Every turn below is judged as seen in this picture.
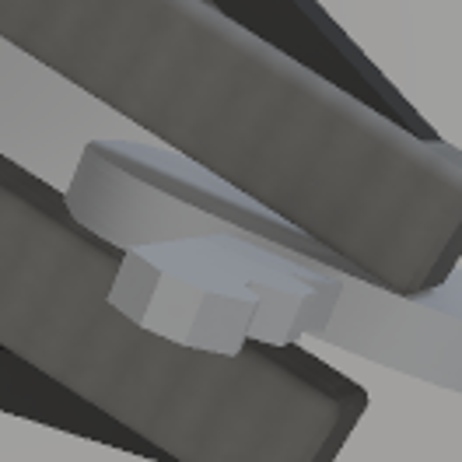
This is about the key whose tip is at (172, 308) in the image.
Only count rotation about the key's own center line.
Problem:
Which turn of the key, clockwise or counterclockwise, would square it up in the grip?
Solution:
Clockwise
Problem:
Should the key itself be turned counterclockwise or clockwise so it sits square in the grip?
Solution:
Clockwise
